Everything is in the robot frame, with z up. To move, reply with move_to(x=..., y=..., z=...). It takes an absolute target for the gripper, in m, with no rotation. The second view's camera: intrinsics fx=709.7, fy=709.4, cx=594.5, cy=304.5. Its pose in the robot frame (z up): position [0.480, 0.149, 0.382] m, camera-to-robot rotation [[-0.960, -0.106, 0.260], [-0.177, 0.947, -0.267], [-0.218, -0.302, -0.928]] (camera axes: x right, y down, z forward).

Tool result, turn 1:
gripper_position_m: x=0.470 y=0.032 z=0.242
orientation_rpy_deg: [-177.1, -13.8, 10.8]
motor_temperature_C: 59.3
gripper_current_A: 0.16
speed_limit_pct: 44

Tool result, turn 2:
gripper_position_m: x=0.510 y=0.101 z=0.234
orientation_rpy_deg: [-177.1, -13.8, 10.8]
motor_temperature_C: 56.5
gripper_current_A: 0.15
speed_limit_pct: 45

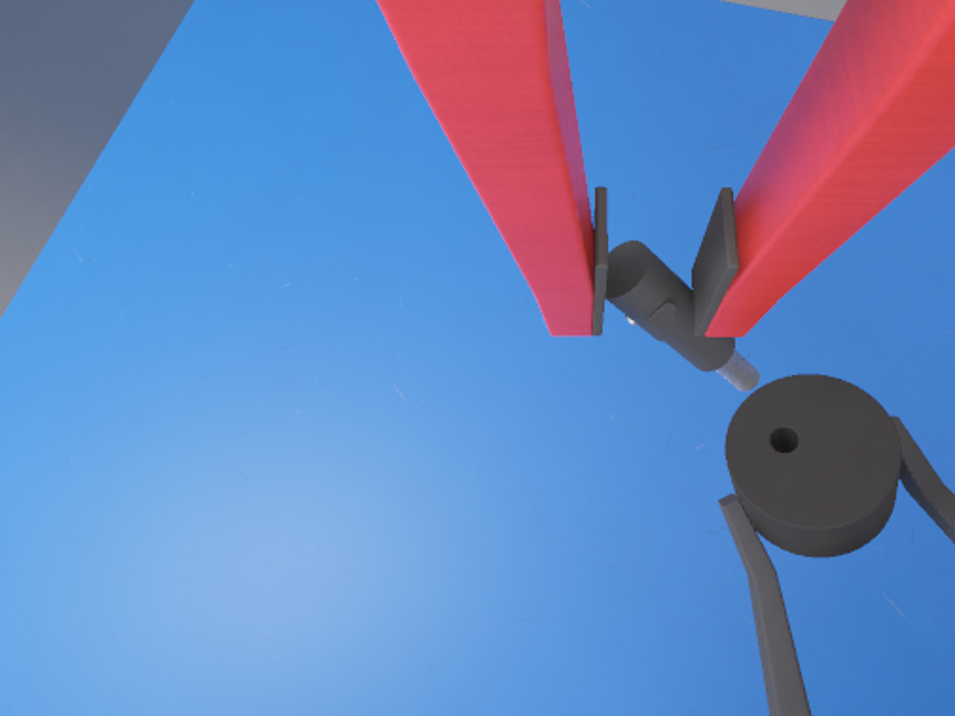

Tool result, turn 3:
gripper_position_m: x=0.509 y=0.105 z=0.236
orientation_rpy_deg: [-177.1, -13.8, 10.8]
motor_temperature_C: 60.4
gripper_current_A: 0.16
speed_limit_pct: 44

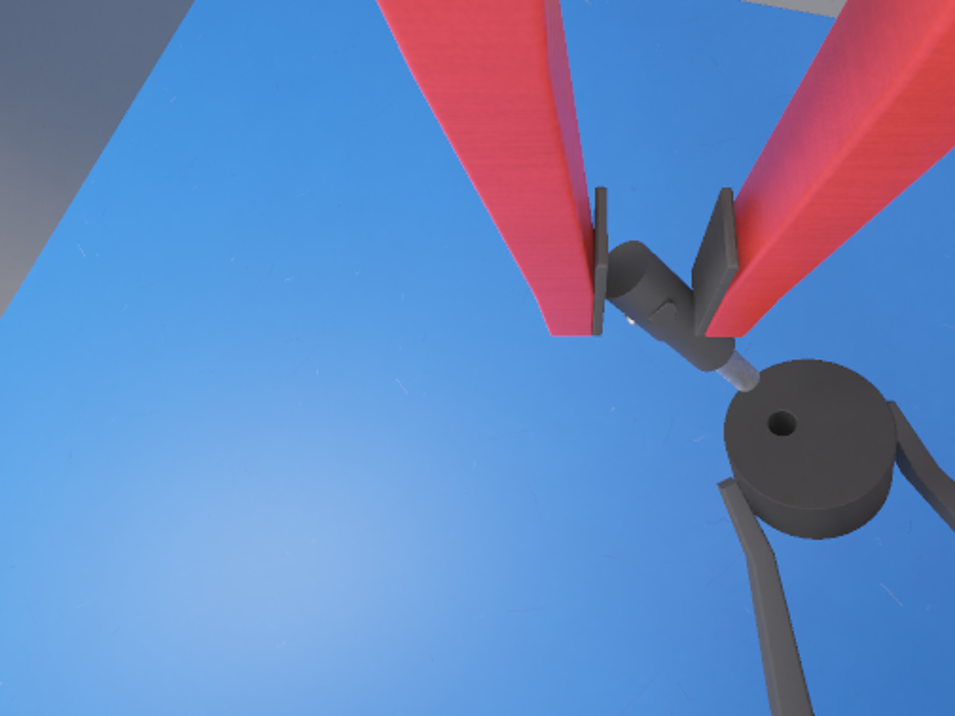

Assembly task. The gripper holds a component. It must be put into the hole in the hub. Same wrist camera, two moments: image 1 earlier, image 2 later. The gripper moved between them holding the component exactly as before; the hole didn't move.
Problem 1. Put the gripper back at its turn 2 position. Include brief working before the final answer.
Now at x=0.509 y=0.105 z=0.236
Move by x=0.001 y=-0.004 z=-0.002
x: 0.509 + 0.001 = 0.510
y: 0.105 - 0.004 = 0.101
z: 0.236 - 0.002 = 0.234
Final answer: move_to(x=0.510, y=0.101, z=0.234)
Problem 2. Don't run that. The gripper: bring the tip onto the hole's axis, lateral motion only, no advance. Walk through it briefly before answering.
Now at x=0.509 y=0.105 z=0.236
Move by x=-0.008 y=0.004 z=0.002
x: 0.509 - 0.008 = 0.501
y: 0.105 + 0.004 = 0.109
z: 0.236 + 0.002 = 0.238
Final answer: move_to(x=0.501, y=0.109, z=0.238)
